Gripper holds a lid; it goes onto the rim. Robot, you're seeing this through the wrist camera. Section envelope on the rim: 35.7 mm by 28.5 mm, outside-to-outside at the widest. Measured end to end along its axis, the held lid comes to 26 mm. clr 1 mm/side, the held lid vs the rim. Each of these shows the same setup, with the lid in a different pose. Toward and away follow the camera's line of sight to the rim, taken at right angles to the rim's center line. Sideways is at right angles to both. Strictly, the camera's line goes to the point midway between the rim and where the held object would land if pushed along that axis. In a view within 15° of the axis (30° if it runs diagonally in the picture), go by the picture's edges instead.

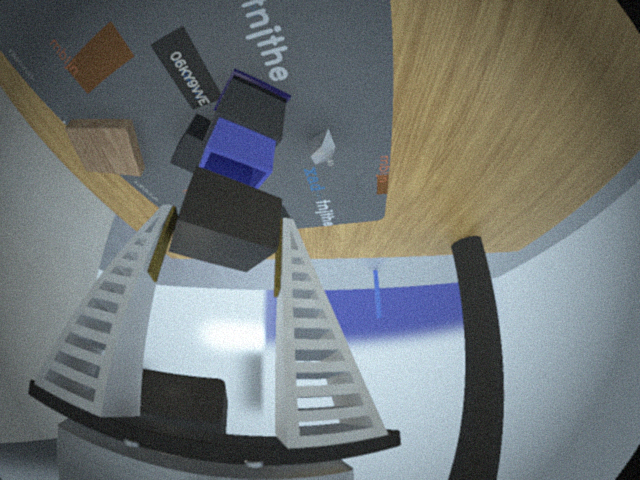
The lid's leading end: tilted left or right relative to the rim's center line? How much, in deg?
1° right

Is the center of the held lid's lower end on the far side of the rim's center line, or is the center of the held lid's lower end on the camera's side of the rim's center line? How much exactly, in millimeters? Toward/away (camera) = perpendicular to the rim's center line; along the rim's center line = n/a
6.9 mm to the camera's side

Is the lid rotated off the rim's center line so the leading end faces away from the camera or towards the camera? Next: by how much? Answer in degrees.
2° away

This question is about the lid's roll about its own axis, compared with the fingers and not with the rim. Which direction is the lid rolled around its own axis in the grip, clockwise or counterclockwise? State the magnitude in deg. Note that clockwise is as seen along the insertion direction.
22° clockwise
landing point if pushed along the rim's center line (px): [234, 168]

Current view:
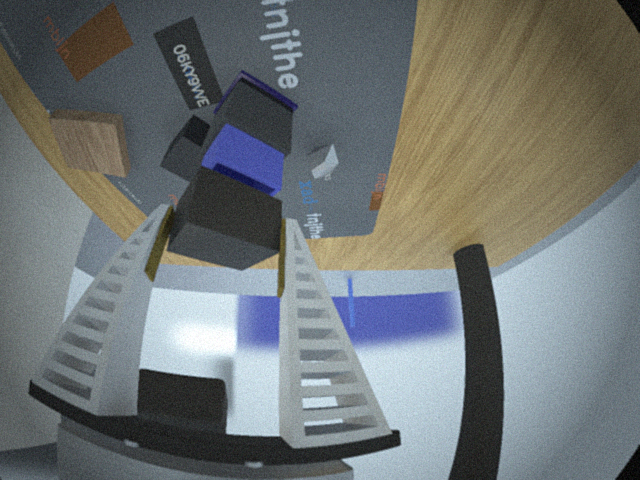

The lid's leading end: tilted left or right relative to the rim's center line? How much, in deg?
1° left

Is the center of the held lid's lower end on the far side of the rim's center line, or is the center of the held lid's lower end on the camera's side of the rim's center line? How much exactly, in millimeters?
0.2 mm to the camera's side

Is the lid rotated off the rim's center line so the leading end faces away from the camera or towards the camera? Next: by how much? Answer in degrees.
1° towards

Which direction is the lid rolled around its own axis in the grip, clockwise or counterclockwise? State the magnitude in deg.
30° clockwise
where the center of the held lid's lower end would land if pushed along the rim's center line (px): [229, 188]

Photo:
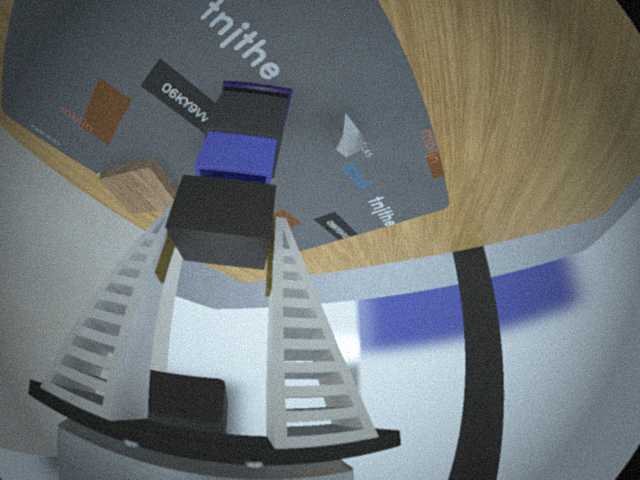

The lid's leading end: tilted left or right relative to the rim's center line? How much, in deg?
0°

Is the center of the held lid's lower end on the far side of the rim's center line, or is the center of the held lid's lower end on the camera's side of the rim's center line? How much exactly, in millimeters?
0.0 mm

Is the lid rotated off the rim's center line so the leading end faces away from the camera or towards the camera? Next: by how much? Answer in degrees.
0°

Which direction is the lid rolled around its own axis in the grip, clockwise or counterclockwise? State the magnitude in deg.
0°
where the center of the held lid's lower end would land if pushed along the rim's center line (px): [232, 189]

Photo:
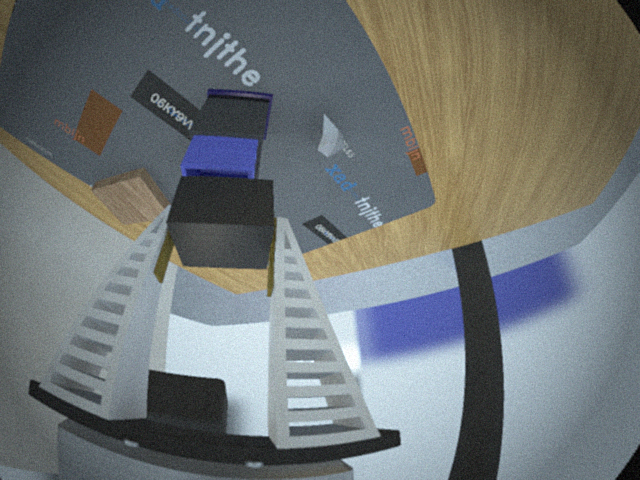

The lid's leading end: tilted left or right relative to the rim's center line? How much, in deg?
2° left

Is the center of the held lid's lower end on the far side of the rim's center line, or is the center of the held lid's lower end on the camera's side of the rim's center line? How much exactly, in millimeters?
3.5 mm to the camera's side

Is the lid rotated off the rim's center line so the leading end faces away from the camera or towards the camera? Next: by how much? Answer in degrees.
5° away

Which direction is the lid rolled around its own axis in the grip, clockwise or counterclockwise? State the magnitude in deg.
0°
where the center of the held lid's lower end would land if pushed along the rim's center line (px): [230, 185]

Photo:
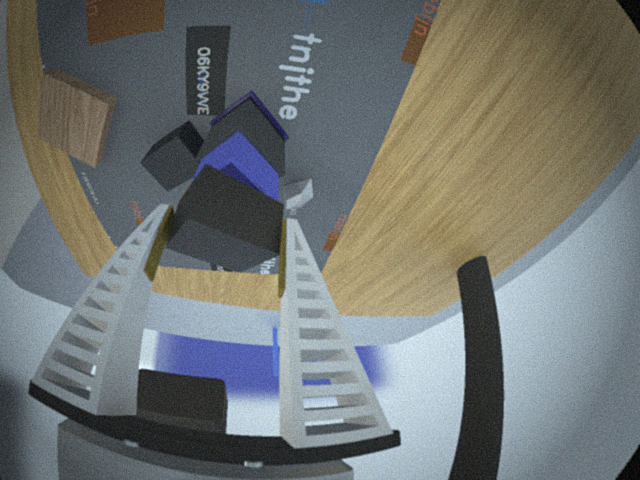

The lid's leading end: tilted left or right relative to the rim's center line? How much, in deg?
1° right

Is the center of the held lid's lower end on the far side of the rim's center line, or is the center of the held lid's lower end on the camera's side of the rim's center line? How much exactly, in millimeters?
1.4 mm to the camera's side

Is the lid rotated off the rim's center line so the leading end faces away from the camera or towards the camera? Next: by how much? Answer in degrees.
11° towards

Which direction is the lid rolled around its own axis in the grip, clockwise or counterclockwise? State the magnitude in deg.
31° clockwise
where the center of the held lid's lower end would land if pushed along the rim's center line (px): [230, 192]

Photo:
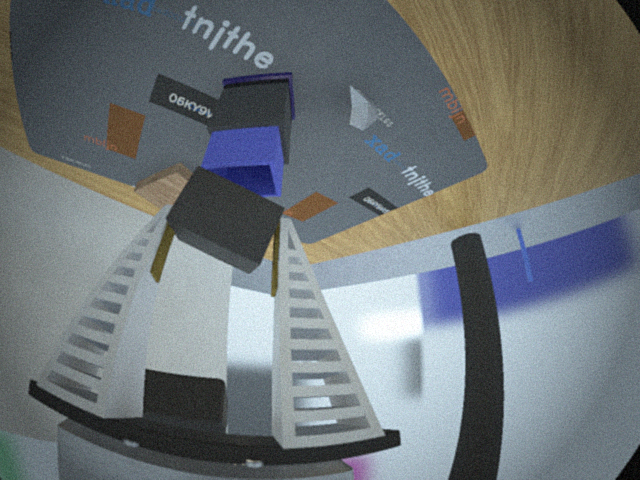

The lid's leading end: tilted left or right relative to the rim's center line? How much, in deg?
18° right

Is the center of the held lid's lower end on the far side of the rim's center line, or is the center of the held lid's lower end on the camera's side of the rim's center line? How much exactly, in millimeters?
2.7 mm to the camera's side

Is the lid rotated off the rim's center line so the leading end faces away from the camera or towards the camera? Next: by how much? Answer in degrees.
7° towards

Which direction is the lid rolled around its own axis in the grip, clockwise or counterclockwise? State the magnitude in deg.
8° clockwise
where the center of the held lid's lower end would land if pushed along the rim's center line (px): [241, 178]

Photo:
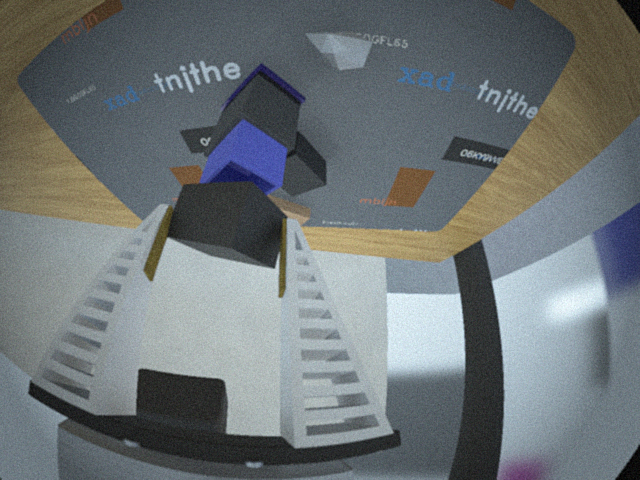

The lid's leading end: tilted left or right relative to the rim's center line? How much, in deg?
6° right

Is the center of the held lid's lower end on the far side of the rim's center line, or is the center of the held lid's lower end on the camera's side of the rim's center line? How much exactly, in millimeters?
1.9 mm to the camera's side

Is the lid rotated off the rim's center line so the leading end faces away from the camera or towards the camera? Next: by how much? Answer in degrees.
12° towards

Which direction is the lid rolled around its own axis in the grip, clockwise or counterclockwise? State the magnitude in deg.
33° counterclockwise
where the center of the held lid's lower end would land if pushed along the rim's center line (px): [238, 186]

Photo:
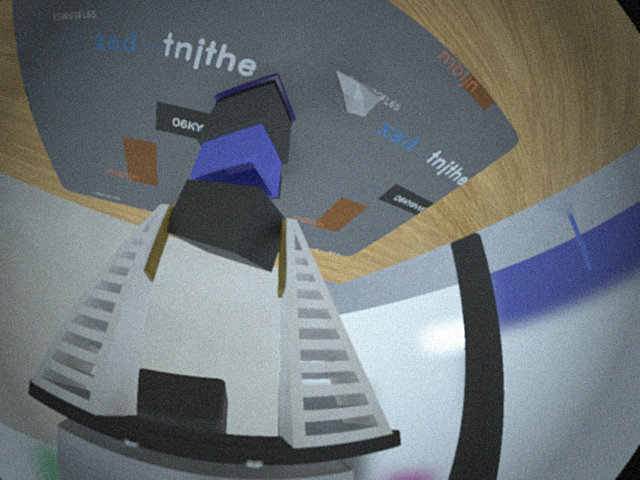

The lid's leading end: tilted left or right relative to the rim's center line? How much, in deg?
11° right

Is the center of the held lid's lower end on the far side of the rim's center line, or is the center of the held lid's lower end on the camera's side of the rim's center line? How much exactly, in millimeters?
1.9 mm to the camera's side

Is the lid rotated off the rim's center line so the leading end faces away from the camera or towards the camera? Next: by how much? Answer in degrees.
18° towards

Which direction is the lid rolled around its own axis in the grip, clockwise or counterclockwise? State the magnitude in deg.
28° counterclockwise
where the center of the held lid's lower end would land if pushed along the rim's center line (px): [241, 185]
